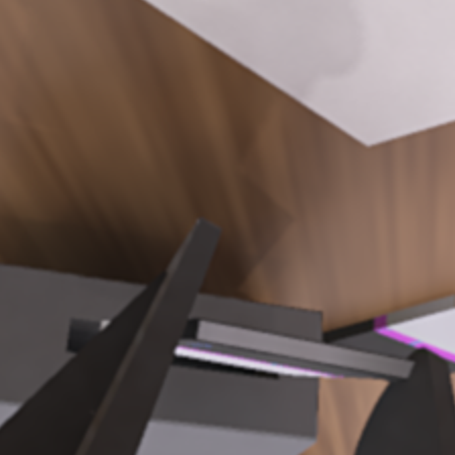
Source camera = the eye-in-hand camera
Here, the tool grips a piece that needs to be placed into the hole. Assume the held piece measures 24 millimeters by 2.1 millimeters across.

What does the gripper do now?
Tilt the piece's tail end 8 degrees left and 16 degrees up in the image, pivoting on its leading end. Shift the piece 0.15 cm left and 0.11 cm up in the image. Then push it straight in.

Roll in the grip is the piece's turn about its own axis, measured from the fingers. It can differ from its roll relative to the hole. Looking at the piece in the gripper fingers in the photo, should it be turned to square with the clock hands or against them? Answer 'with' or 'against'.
with

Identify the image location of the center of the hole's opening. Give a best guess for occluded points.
[176, 349]

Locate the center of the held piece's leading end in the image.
[197, 348]

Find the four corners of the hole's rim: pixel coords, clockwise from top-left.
[70, 317], [281, 346], [279, 380], [65, 352]

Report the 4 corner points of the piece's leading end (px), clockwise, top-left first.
[101, 321], [290, 356], [287, 373], [97, 339]

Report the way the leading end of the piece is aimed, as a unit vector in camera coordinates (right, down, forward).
[-0.47, 0.13, 0.87]

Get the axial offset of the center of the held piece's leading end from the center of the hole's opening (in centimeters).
0.48 cm

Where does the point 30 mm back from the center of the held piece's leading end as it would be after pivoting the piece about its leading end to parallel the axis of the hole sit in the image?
[270, 261]

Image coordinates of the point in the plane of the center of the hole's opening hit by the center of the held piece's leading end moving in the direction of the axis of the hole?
[188, 359]
